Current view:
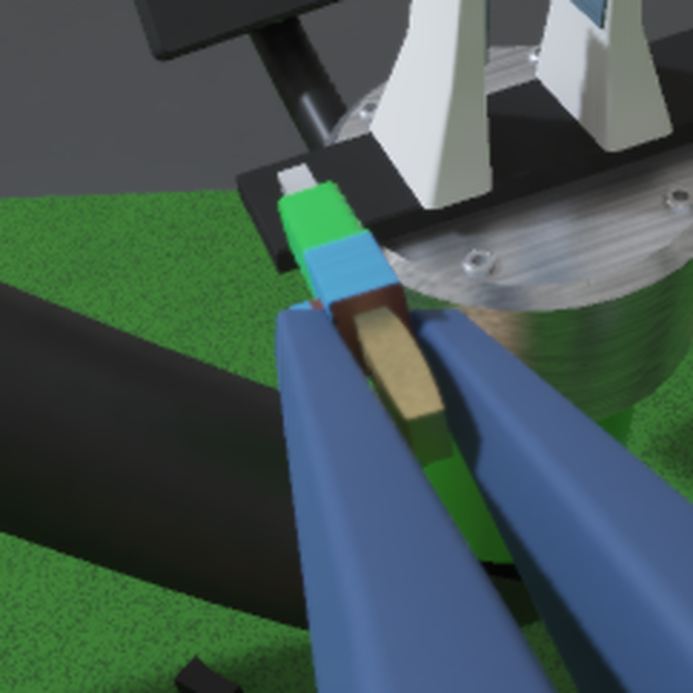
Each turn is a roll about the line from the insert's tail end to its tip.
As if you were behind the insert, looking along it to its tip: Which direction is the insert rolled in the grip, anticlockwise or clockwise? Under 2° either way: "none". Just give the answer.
anticlockwise
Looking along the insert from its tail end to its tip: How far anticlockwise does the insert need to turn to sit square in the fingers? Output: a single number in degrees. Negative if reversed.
-19.3
